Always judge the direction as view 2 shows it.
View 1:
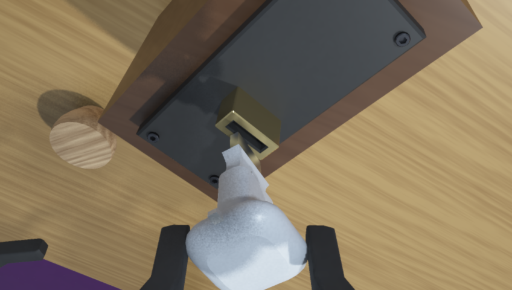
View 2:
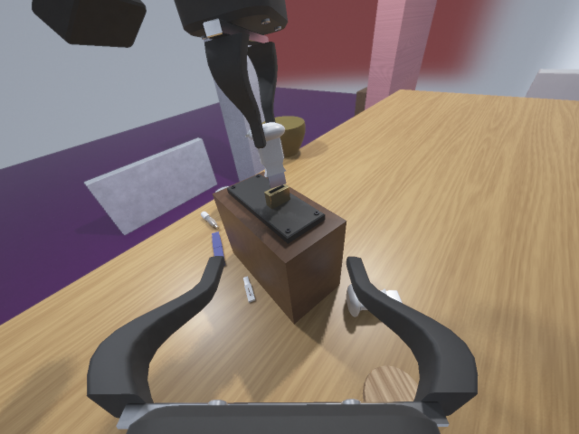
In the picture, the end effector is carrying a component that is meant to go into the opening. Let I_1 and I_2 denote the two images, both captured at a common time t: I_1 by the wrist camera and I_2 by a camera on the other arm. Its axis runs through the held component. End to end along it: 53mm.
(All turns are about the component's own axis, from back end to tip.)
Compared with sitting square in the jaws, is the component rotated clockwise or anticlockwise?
anticlockwise
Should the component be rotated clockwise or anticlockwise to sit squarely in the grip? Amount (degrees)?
clockwise, 31 deg
